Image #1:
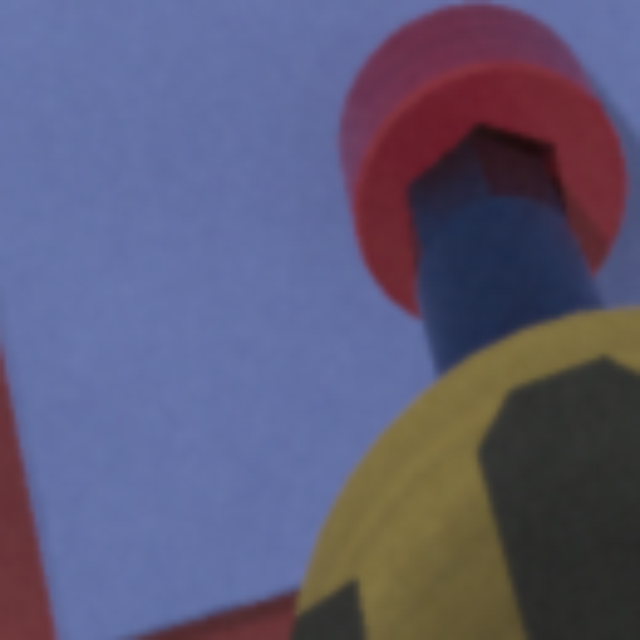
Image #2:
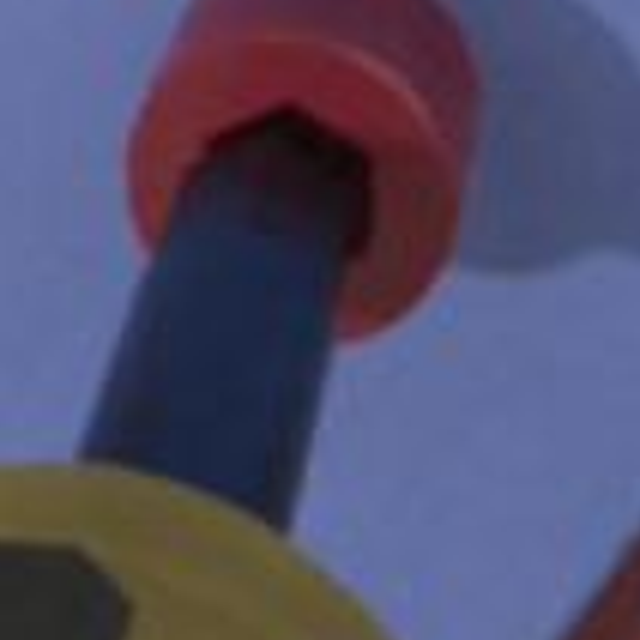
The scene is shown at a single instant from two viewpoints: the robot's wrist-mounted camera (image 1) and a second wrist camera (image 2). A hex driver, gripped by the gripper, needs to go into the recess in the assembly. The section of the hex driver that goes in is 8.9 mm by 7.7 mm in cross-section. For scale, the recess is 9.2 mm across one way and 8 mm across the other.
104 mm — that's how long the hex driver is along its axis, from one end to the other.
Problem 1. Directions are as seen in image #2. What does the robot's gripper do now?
Roll the hex driver 3 degrees counterclockwise, as seen from its back end. Shift the hex driver 0.6 mm right and 0.9 mm to the near side. Then push it straight in.
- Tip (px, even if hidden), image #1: (476, 207)
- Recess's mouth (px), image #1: (492, 200)
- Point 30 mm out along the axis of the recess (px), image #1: (577, 435)
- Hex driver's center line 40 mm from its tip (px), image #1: (597, 571)
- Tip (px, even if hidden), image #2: (264, 219)
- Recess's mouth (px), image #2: (287, 194)
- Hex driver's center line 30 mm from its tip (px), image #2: (154, 586)
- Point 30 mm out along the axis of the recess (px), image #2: (171, 543)
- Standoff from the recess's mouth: 1.3 mm
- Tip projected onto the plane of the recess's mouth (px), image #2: (269, 206)
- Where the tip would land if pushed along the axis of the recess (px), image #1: (473, 198)
